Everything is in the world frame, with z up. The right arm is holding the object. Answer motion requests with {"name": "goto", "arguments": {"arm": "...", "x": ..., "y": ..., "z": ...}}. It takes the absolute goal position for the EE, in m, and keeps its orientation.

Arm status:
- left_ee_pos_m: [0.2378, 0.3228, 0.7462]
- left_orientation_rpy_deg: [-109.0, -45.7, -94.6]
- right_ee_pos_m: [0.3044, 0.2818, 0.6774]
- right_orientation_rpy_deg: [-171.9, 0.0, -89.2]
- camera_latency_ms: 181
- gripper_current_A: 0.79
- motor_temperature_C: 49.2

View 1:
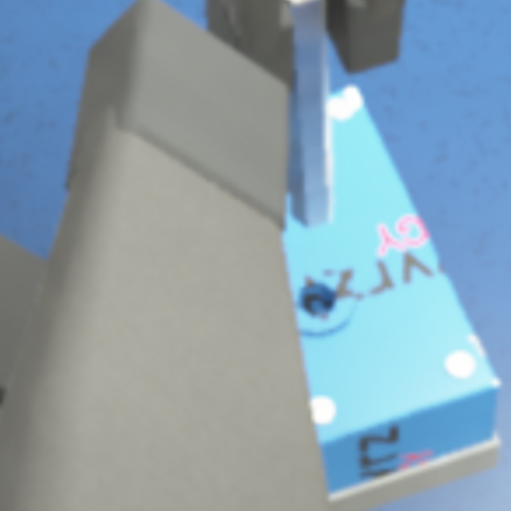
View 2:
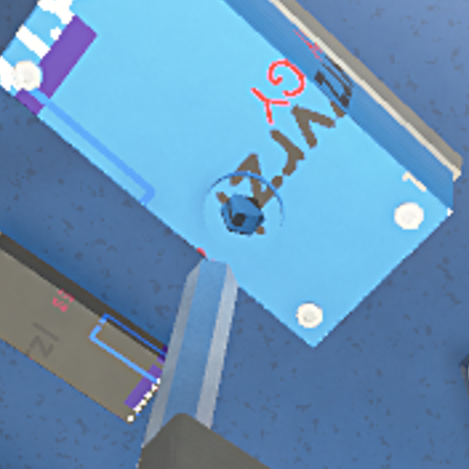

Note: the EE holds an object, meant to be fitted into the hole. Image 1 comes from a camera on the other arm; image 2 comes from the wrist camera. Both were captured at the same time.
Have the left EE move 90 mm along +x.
{"name": "goto", "arguments": {"arm": "left", "x": 0.3278, "y": 0.3228, "z": 0.7462}}

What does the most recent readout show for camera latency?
181 ms
